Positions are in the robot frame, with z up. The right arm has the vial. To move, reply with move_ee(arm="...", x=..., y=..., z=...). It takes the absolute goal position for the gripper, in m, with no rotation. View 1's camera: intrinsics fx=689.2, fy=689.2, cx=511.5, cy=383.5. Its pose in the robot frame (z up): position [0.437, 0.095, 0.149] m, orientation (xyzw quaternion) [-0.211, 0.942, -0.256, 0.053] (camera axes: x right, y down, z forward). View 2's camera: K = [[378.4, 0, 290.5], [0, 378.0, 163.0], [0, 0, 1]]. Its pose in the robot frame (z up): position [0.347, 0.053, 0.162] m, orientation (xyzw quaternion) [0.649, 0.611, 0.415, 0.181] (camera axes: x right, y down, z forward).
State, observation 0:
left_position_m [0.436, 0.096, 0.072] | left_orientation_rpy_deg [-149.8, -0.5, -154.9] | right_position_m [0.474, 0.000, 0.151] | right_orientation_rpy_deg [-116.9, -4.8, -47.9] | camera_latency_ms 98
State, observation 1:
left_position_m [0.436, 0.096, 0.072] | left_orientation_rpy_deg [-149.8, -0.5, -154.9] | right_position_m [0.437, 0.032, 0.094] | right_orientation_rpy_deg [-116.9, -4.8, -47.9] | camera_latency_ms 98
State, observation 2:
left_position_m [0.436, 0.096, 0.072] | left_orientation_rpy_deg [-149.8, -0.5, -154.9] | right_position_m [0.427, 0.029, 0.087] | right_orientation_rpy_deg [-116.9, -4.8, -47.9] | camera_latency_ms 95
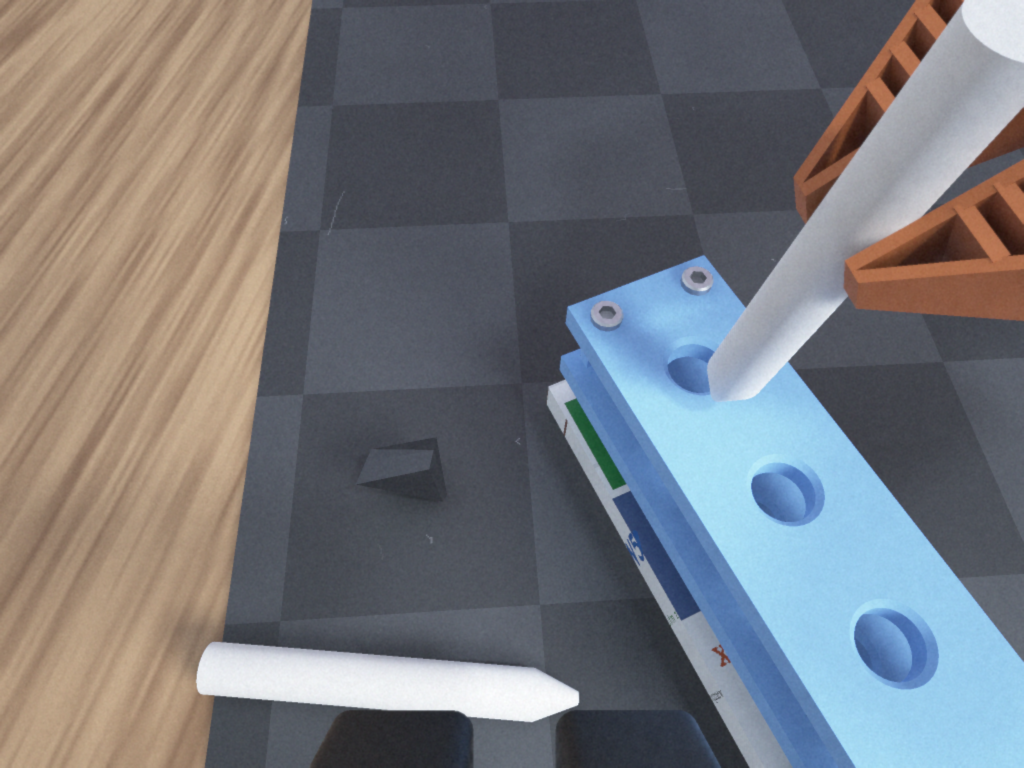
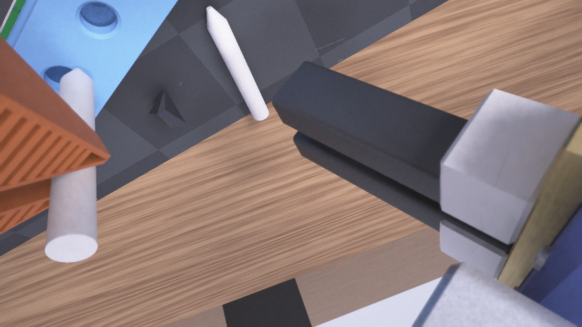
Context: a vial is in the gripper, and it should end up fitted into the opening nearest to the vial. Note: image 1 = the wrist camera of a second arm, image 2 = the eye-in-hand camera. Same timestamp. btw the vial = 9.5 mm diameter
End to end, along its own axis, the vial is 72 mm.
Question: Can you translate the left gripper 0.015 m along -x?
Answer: move_ee(arm="left", x=0.421, y=0.096, z=0.072)
